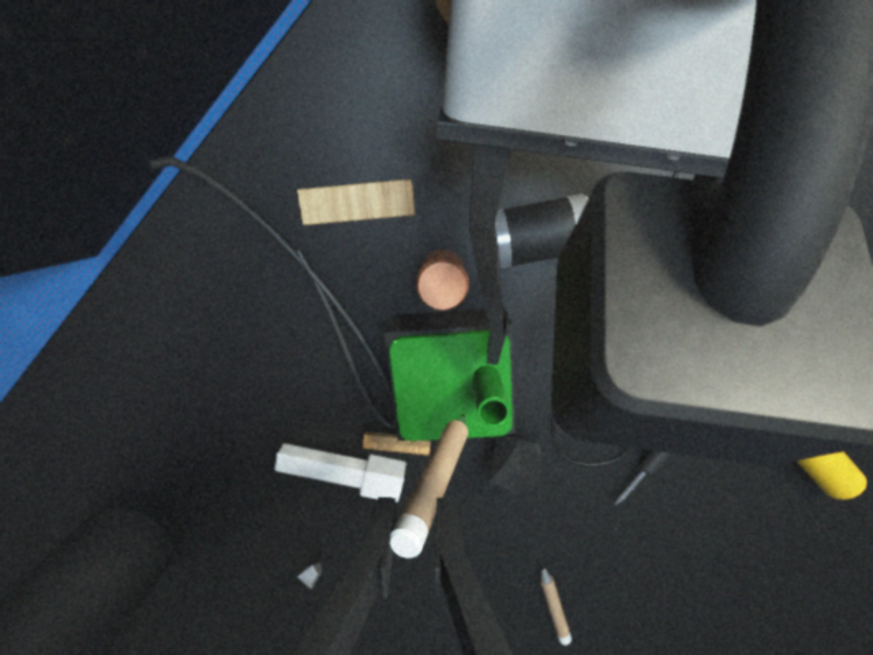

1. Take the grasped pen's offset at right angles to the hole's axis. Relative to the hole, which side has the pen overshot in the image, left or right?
Left
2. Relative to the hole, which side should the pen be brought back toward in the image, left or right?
Right
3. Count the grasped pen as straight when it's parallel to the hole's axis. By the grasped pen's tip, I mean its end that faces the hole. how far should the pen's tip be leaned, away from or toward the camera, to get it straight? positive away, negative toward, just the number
-3°
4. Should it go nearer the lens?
No
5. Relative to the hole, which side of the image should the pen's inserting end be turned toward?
Left
